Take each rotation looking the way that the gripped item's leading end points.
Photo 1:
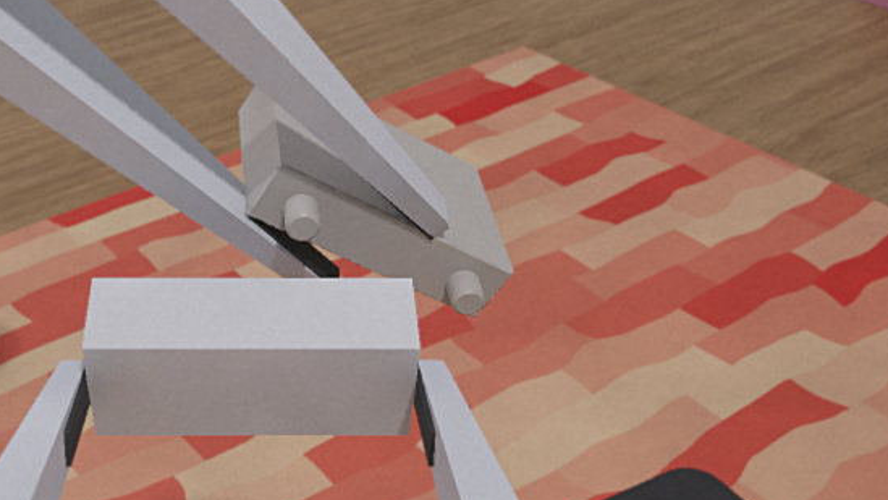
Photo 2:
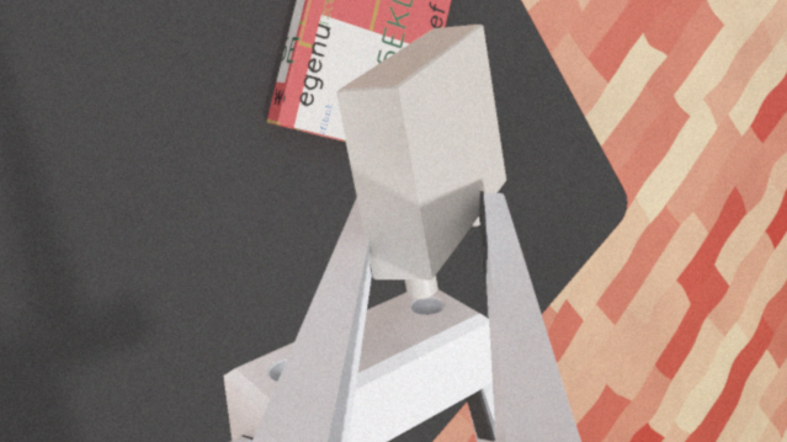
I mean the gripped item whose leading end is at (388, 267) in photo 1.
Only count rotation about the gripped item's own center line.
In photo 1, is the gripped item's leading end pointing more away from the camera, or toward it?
toward

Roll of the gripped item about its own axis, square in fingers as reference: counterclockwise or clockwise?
clockwise
